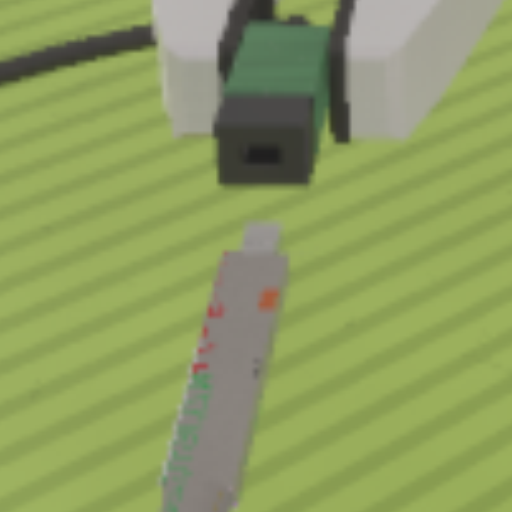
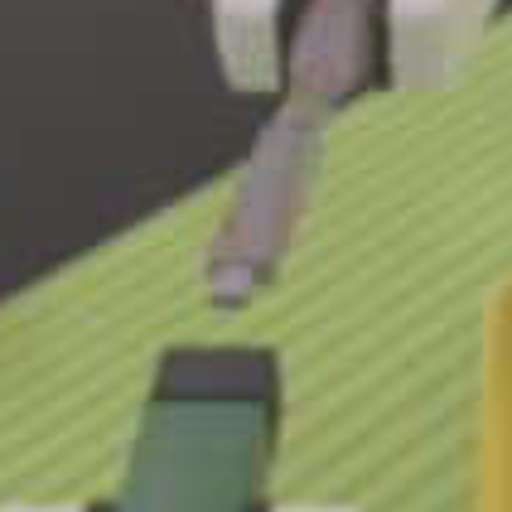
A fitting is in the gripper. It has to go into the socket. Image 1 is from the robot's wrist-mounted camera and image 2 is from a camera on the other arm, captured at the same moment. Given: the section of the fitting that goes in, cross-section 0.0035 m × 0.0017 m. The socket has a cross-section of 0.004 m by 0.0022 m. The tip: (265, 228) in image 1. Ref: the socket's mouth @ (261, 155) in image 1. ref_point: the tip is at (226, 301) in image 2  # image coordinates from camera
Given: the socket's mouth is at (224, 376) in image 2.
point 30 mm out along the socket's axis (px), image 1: (213, 323)
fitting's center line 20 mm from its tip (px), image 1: (228, 377)
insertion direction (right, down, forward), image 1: [0.03, -0.49, 0.87]
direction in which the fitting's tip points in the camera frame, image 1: [0.07, -0.64, 0.77]
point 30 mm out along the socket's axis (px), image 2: (275, 163)
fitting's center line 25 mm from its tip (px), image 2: (279, 174)
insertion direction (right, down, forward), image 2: [-0.01, 0.52, -0.85]
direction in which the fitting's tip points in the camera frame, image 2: [-0.05, 0.36, -0.93]
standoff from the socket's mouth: 11.3 mm
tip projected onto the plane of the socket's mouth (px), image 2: (204, 390)
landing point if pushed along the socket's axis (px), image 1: (280, 170)
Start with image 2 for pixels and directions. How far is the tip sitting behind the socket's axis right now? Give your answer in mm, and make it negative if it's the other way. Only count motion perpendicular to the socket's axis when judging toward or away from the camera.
+2.3
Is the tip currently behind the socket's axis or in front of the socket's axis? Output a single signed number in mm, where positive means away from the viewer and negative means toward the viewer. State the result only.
+2.3
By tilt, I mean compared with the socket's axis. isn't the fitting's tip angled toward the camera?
yes
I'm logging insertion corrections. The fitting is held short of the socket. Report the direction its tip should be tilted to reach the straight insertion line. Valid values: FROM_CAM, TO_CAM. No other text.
FROM_CAM
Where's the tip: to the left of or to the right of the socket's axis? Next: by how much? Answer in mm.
1.4 mm left
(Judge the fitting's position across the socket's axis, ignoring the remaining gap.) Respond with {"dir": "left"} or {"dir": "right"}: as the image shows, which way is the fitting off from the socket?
{"dir": "left"}
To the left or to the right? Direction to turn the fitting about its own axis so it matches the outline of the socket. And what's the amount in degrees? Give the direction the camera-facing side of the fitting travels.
Can't tell exactly from this view: somewhere between 23.0° left and 17.0° right. I'd look again from closer, or from another side.
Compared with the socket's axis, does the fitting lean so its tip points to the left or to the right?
left
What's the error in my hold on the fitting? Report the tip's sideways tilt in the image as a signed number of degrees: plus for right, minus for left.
-5.0°
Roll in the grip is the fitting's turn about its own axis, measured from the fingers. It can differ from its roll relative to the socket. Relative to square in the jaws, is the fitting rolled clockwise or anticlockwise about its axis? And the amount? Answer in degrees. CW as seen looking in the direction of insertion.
Can't tell exactly from this view: somewhere between 29.0° clockwise and 11.0° anticlockwise. A closer look or another angle would help.
